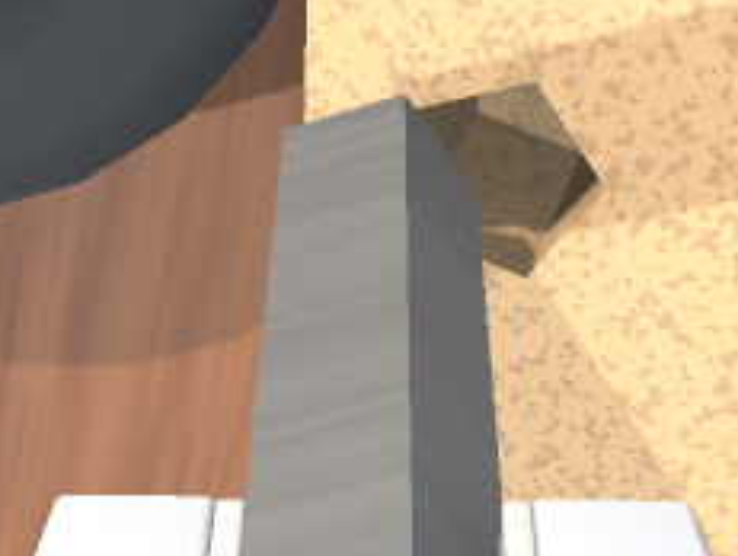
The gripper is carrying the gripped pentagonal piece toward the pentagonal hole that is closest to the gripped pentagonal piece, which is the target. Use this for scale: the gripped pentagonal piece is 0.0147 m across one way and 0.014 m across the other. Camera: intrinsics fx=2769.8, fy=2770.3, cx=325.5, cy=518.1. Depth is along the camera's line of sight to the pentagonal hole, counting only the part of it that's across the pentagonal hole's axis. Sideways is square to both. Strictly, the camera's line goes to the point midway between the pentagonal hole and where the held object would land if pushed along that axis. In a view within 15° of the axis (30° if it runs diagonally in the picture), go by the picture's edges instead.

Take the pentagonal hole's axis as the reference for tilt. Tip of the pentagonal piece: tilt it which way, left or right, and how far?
10.6° to the right
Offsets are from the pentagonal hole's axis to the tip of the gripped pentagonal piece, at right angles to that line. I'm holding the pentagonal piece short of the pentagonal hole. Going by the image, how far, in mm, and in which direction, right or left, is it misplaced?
8 mm, left
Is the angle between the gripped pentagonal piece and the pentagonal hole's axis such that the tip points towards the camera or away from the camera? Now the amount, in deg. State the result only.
away, 5.8°
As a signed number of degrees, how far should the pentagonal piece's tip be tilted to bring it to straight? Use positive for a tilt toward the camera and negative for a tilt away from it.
+5.8°
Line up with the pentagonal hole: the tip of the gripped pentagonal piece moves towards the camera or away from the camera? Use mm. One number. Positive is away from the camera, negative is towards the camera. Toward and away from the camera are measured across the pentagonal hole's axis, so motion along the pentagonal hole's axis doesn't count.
-4
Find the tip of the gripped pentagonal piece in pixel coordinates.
[370, 190]
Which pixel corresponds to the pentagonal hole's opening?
[497, 178]
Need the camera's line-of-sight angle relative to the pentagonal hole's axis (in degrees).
22.0°
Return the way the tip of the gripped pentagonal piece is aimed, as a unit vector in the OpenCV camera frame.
[0.02, -0.45, 0.89]
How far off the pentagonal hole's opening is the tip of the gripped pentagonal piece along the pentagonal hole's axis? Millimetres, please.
3 mm
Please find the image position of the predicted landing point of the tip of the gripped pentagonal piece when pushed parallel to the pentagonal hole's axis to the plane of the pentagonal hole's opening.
[380, 174]
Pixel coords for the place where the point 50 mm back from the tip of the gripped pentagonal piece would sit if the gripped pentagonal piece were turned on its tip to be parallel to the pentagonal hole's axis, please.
[181, 488]
